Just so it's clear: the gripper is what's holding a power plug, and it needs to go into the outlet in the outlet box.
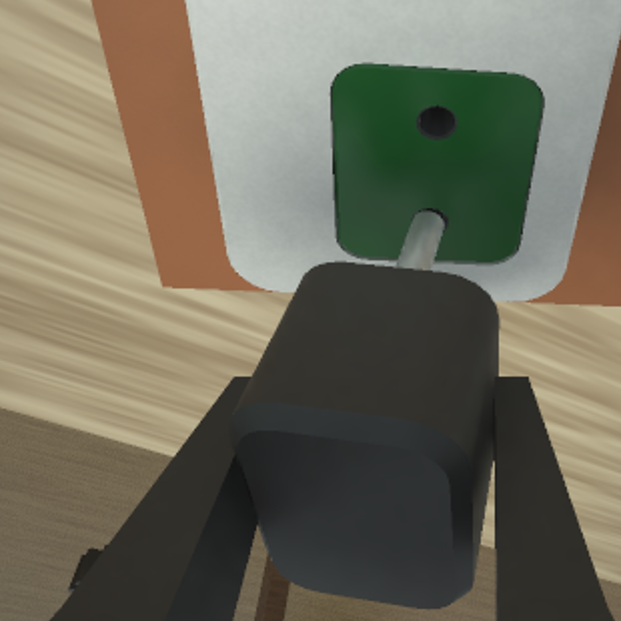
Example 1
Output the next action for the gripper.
Swing the power plug's back end 10.7 degrees to the right and 2.3 degrees further from the camera, pivoting on its tip. Turn it 5.9 degrees clockwise, as seen from its back end. Shift the power plug 9.0 mm nearer to the camera. Then push it straight in.

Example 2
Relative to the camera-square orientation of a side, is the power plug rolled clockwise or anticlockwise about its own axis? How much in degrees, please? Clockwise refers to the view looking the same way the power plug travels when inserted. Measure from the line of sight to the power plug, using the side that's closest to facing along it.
15.1 degrees anticlockwise
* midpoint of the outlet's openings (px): (433, 175)
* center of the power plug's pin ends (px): (432, 272)
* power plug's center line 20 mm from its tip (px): (398, 383)
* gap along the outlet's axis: 11.2 mm
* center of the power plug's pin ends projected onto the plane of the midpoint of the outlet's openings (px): (434, 219)
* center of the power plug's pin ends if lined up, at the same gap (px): (431, 226)
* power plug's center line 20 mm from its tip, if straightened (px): (428, 390)
